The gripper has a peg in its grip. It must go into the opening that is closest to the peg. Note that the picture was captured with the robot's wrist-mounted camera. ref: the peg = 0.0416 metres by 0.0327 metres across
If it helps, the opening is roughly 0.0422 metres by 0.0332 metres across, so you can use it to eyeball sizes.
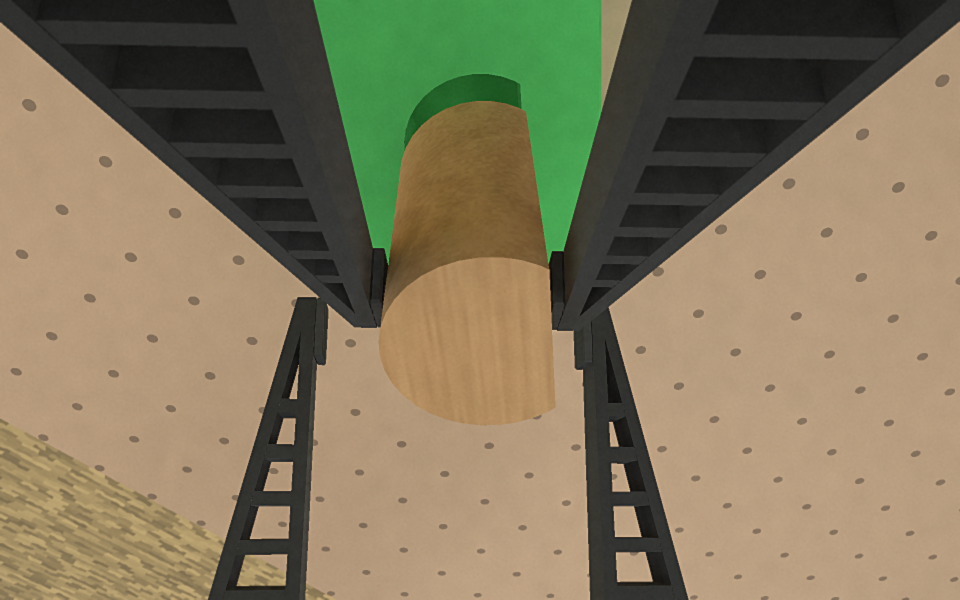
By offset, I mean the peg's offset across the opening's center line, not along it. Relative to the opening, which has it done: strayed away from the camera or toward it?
toward
